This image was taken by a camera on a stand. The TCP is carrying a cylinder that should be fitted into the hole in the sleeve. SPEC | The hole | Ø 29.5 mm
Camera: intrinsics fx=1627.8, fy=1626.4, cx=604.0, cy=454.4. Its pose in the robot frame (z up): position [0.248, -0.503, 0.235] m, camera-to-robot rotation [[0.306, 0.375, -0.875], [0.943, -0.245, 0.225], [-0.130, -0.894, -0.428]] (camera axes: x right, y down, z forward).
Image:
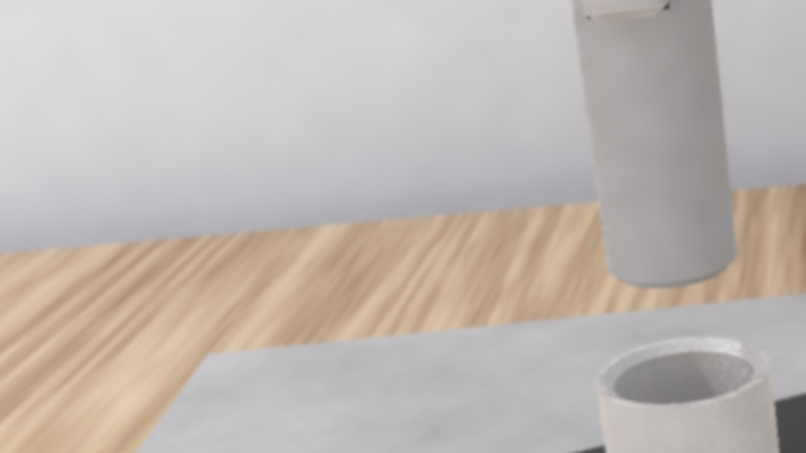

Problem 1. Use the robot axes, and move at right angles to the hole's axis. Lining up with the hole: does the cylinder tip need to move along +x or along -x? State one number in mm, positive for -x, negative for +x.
-5.2
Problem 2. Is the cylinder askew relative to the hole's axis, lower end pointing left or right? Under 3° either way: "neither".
neither
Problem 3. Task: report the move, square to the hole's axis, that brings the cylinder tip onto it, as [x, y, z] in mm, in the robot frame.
[5.2, -2.2, 0.0]
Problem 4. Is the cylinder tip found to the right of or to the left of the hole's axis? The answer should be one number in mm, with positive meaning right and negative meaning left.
0.5
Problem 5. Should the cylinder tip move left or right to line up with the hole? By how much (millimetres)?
left, 0.5 mm
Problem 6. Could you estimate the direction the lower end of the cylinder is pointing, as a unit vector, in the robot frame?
[0.00, 0.00, -1.00]
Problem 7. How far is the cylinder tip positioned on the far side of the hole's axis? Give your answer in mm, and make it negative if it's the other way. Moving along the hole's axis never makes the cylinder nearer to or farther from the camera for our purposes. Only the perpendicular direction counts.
5.6
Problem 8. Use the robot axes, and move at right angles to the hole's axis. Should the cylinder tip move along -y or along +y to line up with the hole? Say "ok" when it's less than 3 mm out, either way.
ok
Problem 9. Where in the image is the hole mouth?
[682, 370]
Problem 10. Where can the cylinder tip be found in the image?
[672, 268]
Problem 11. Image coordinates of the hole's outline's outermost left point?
[612, 378]
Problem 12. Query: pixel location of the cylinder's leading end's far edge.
[670, 251]
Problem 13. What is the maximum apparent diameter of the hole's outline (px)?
142 px
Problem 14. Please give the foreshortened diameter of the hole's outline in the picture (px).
55 px
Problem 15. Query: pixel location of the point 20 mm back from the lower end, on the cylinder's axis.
[661, 174]
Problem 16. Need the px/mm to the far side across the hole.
1.9
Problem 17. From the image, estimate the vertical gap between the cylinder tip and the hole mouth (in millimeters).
20.3 mm
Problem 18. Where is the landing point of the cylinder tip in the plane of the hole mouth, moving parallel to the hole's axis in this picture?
[683, 359]
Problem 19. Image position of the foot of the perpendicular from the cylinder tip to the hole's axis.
[671, 278]
